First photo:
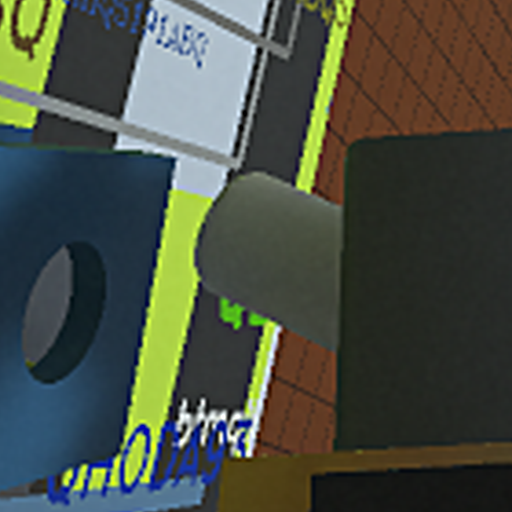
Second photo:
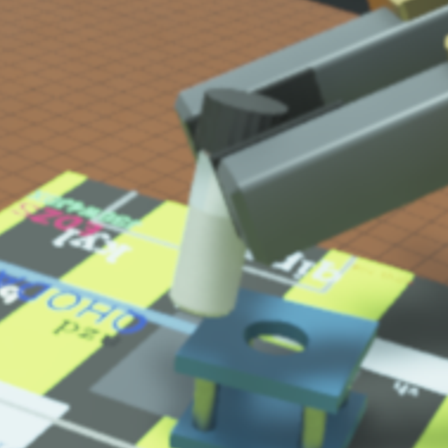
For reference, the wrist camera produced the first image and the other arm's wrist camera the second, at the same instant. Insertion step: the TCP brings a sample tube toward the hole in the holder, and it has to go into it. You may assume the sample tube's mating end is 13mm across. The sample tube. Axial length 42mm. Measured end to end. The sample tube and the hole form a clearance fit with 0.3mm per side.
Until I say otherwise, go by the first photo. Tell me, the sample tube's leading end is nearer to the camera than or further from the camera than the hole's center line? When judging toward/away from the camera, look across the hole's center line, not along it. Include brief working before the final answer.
The first photo: tip at (230, 228), hole at (66, 311)
The second photo: tip at (201, 304), hole at (275, 337)
Let g be the gap along the axis, d the offset away from the first photo's camera, and s the offset downward in the first photo
s ≈ -11.4 mm
In the first photo it looks 13.5 mm out along the axis: 0.85 g + 0.52 d + 0.02 s = 13.5
In the second photo it looks -15.4 mm across the axis (right is positive): -0.92 d + 0.4 s = -15.4
Solving: g = 8.9 mm, d = 11.8 mm
Final answer: Further
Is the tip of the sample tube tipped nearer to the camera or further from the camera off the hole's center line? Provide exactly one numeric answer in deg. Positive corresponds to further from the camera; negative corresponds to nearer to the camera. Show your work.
If it were straight, the sample tube would be seen about 64° from end-on
It's seen about 61° from end-on
Its rear end leans 64 - 61 = 3° nearer to the camera, so its tip points further from the camera
Final answer: +3
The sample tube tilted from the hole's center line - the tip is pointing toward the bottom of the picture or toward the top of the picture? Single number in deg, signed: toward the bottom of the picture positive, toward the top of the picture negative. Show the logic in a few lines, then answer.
Tip at (230, 228)
10 mm back along its center line: (310, 265)
If it were straight, that would be at (318, 247)
The difference has a component of 19.7 px toward the bottom of the picture
At about 10.26 px/mm, that's 19.7 / 10.26 = 1.9 mm
Its rear end leans asin(1.9 / 10) = 11° that way, so its tip points toward the top of the picture
Final answer: -11
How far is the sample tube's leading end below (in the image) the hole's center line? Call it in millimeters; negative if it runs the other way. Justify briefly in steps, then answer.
Tip at (230, 228), hole at (66, 311)
Gap along the axis ≈ 8.9 mm
Pushed straight in, it lands at (155, 212)
Its miss has a component of 117.0 px toward the top of the picture
Scale that way ≈ 10.29 px/mm
Offset = 117.0 / 10.29 = 11.4 mm
Final answer: -11.4
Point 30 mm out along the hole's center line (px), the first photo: (351, 383)
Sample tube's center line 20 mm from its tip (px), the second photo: (222, 209)
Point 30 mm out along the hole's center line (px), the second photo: (290, 204)
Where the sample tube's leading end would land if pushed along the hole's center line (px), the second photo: (197, 343)
